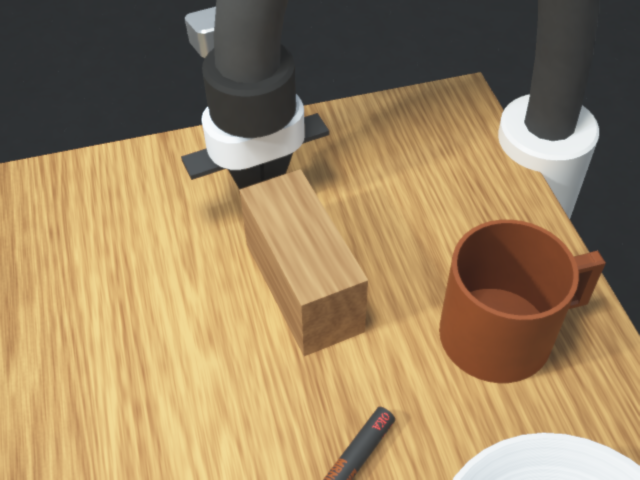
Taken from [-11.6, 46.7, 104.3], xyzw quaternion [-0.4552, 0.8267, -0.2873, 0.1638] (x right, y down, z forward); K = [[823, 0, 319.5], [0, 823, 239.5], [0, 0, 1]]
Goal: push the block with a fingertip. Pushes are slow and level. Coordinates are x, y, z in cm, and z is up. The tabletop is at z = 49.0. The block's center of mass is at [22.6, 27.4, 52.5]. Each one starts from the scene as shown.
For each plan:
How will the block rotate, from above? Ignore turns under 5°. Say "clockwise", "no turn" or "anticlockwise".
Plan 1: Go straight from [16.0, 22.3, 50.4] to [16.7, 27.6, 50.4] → clockwise
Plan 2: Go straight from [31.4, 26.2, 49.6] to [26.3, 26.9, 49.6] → no turn
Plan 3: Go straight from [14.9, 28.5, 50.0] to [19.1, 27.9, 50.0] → no turn
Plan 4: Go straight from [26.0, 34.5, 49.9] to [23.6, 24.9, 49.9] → clockwise
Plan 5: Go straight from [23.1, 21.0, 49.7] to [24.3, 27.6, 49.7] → anticlockwise
